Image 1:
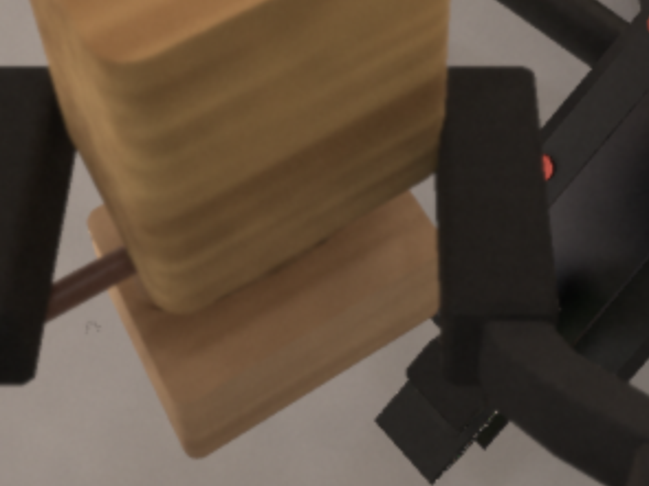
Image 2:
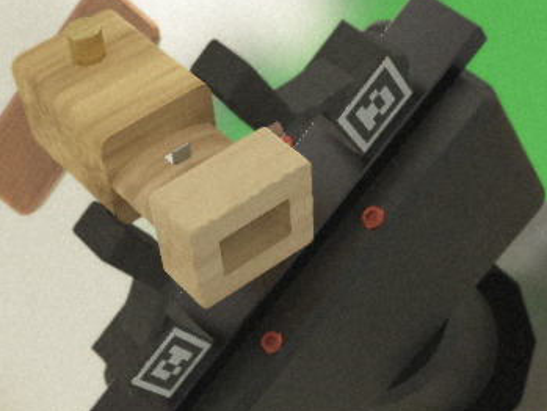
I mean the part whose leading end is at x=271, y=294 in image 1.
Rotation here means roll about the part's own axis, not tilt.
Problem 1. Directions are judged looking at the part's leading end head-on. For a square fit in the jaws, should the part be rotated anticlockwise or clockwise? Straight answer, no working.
anticlockwise

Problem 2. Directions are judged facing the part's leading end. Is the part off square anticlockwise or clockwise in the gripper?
clockwise
